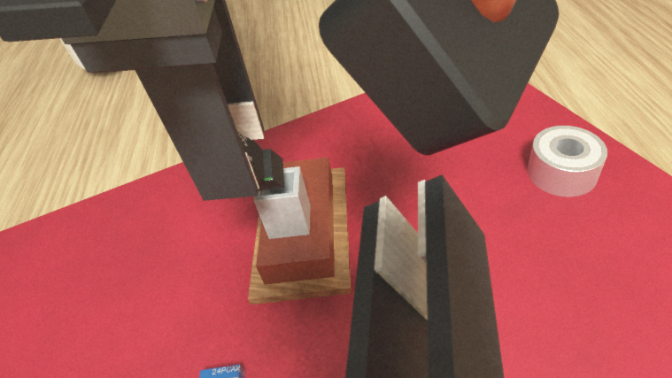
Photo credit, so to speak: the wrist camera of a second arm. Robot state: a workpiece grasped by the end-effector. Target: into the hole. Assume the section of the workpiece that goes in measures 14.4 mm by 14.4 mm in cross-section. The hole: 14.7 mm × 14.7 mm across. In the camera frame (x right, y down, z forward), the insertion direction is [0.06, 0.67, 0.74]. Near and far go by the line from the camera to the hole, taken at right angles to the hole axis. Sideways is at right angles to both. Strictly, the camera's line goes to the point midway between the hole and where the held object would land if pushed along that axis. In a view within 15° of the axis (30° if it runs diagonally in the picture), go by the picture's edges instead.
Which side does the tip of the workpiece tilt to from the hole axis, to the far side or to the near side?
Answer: far side
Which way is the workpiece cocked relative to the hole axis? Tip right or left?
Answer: right
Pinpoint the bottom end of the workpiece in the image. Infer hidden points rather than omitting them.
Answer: x=269, y=175
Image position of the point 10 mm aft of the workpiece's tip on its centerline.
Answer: x=261, y=169
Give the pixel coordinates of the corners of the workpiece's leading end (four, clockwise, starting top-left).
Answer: x=255, y=163, x=282, y=159, x=284, y=187, x=257, y=191
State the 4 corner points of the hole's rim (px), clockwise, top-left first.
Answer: x=263, y=174, x=292, y=171, x=291, y=191, x=261, y=194
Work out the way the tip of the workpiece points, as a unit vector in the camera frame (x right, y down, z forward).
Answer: [0.14, 0.16, 0.98]
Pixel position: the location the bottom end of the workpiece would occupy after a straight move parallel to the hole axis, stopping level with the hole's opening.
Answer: x=272, y=183
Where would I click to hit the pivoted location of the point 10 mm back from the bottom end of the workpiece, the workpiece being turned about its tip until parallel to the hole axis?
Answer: x=264, y=159
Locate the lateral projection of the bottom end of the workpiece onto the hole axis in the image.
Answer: x=274, y=174
